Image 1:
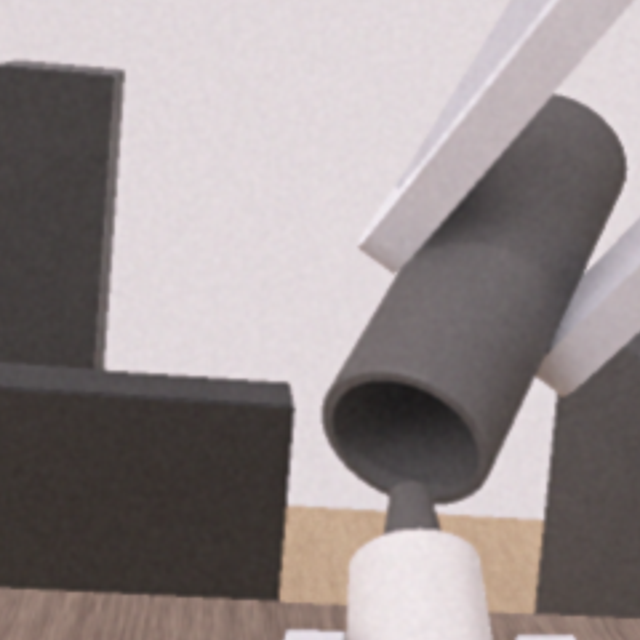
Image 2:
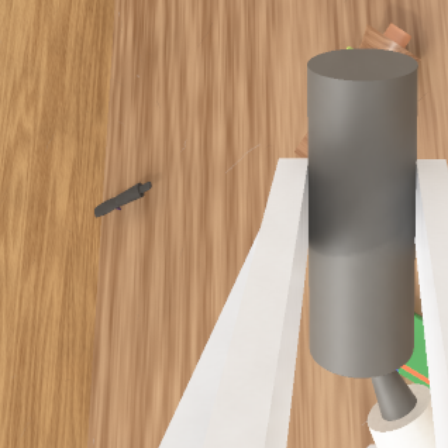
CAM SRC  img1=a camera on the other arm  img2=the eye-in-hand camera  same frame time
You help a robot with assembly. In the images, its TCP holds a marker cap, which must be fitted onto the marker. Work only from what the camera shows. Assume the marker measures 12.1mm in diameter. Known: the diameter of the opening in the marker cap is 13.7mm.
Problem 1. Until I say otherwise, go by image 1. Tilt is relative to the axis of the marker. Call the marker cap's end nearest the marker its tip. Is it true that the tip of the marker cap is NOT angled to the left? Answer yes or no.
no

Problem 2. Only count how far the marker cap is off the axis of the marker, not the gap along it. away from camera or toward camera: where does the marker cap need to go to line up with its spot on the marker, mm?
away from camera, 2 mm

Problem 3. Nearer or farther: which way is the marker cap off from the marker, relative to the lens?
Nearer

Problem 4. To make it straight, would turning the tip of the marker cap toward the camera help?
No

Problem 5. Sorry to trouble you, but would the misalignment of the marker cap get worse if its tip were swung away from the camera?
No
